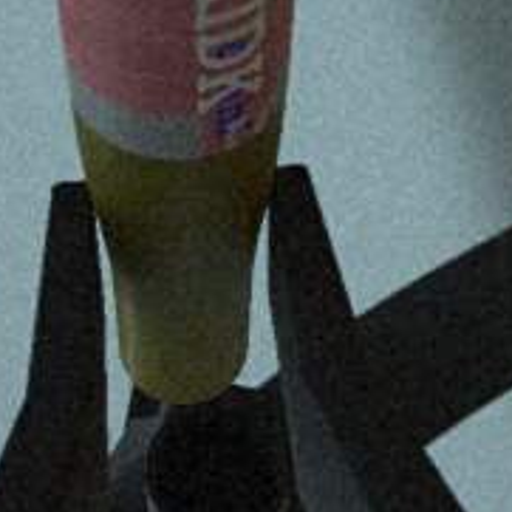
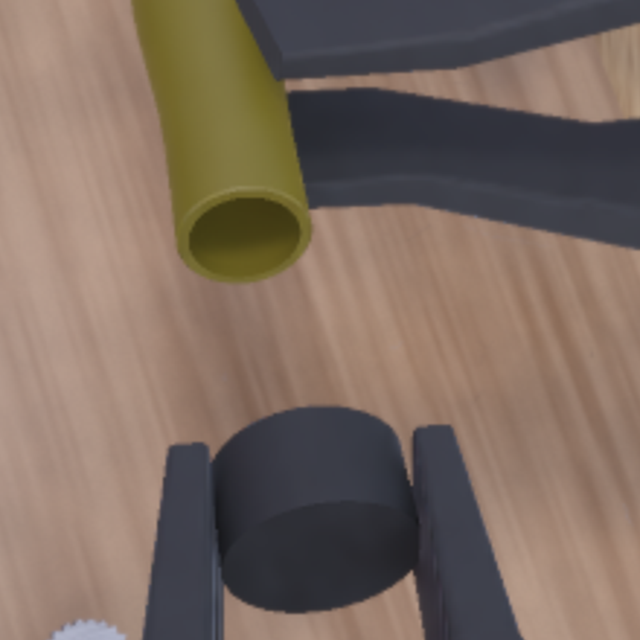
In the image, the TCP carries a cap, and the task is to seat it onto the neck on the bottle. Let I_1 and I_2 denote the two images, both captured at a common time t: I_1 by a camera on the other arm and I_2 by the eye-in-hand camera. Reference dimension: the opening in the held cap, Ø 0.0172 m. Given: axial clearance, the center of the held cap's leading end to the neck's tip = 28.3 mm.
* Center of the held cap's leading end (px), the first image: (218, 467)
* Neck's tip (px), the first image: (183, 344)
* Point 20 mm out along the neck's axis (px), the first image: (185, 417)
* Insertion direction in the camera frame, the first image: [0.02, -0.65, -0.76]
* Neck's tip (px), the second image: (244, 238)
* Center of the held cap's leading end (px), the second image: (305, 464)
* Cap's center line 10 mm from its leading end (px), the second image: (321, 548)
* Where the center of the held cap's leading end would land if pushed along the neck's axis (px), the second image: (269, 264)
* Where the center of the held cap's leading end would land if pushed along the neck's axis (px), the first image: (220, 369)
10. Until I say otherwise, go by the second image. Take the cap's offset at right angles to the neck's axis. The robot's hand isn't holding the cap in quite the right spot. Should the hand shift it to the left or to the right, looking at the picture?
It should shift it to the left.
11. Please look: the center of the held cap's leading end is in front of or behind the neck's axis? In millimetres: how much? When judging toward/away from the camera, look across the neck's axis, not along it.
Behind, 4.9 mm
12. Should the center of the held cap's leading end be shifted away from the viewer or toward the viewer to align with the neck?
Toward
